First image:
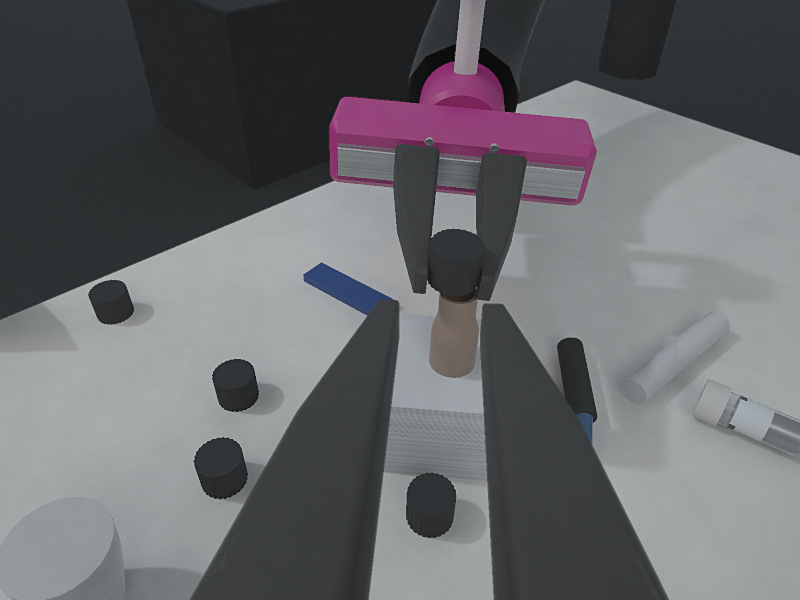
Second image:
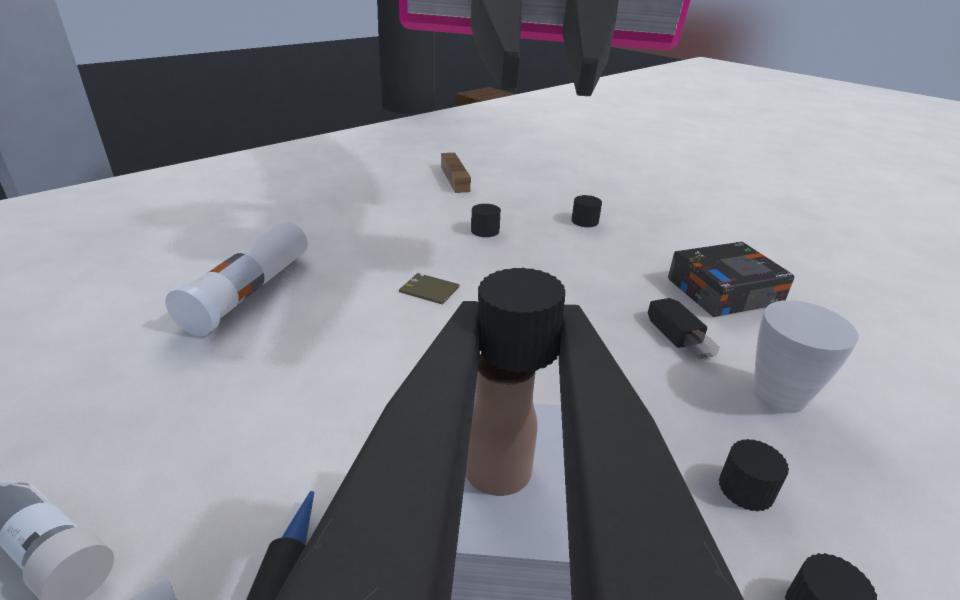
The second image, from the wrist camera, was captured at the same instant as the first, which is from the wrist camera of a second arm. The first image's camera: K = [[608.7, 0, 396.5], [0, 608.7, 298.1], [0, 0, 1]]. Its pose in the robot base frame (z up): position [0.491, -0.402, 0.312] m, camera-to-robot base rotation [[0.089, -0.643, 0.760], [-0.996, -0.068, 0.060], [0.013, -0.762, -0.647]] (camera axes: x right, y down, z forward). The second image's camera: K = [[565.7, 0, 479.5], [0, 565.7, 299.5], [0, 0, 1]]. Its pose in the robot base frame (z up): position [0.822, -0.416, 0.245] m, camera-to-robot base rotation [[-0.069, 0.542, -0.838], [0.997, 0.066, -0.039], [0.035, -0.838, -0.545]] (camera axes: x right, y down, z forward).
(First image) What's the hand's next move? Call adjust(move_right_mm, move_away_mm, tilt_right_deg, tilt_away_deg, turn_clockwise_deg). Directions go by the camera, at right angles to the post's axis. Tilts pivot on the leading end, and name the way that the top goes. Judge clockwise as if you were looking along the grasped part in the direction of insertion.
adjust(3.3, 0.0, -3, 1, 0)
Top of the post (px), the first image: [459, 291]
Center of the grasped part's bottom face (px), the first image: [452, 279]
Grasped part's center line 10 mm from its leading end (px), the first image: [455, 260]
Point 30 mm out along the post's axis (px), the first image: [464, 234]
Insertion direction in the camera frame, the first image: [-0.01, 0.76, 0.65]
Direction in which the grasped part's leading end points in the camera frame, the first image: [-0.06, 0.75, 0.66]
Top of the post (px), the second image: [506, 363]
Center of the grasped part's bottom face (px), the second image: [519, 346]
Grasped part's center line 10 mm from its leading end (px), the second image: [520, 316]
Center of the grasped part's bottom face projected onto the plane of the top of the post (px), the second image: [517, 364]
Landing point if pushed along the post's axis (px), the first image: [451, 290]
